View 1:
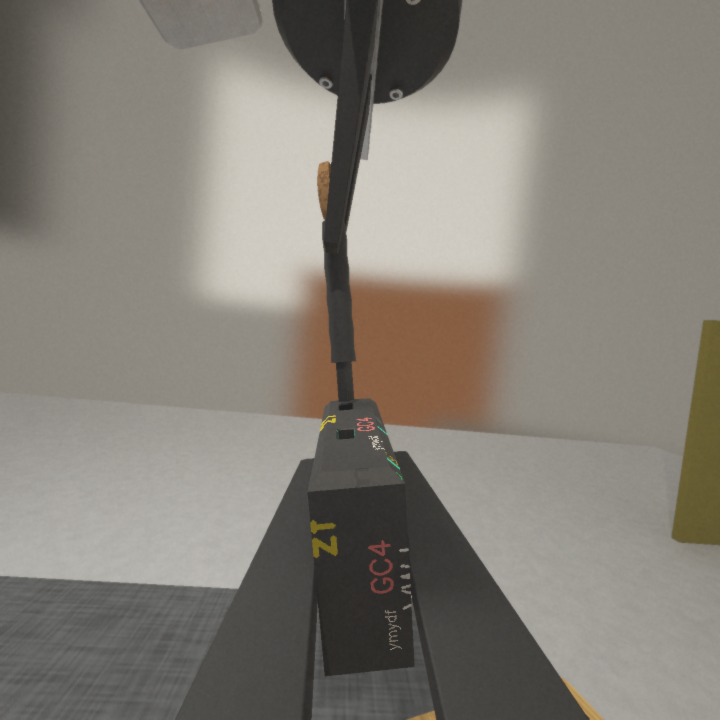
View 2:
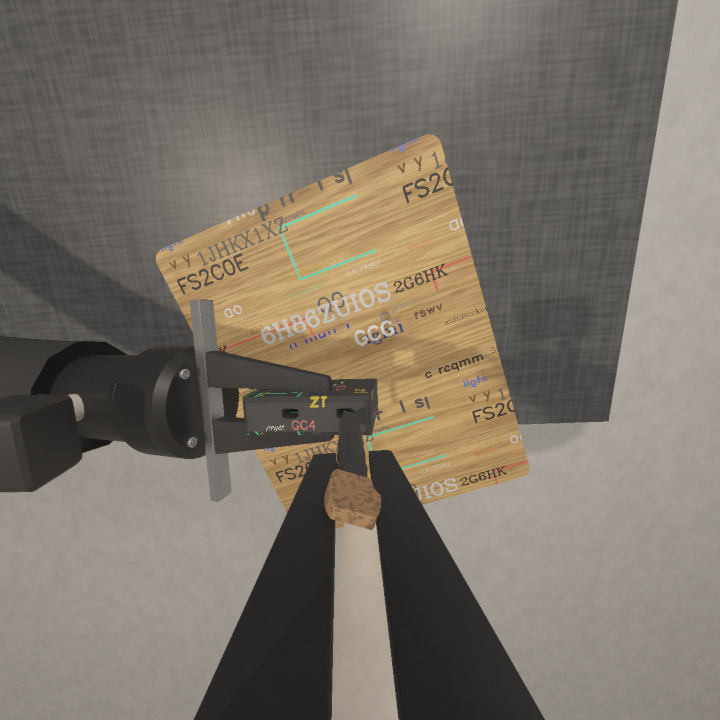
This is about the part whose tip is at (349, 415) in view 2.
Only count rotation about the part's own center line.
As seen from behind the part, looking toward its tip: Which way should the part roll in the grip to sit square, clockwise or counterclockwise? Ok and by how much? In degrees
counterclockwise, 20 degrees
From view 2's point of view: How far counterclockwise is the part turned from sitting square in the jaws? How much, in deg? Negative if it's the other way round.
-20
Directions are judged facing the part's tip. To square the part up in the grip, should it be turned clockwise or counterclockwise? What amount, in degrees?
clockwise, 20 degrees
